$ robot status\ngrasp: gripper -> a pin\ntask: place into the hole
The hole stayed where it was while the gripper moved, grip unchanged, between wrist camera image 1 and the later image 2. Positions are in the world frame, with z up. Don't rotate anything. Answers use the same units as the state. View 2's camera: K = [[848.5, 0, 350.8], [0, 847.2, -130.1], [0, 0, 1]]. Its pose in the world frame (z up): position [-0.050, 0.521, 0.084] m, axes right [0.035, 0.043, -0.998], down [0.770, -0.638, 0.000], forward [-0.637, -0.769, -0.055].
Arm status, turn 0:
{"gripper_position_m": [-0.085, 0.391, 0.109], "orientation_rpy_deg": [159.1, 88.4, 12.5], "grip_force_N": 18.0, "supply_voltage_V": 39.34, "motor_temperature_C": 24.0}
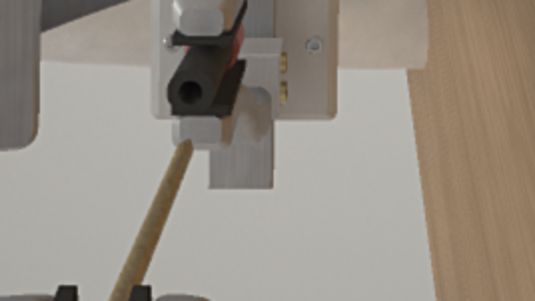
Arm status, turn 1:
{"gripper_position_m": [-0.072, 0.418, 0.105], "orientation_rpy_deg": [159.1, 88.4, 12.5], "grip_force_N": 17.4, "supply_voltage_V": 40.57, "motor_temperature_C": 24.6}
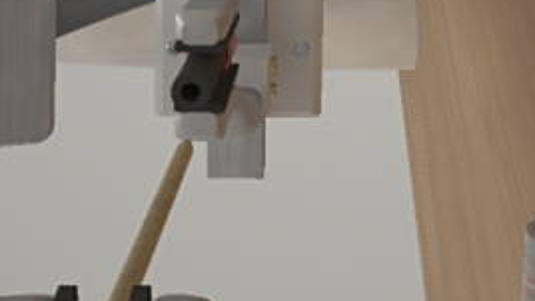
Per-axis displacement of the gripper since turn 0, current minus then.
[0.013, 0.027, -0.004]

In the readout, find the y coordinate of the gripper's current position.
0.418 m

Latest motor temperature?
24.6 C

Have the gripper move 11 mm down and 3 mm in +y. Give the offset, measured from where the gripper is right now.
[0.000, 0.003, -0.011]
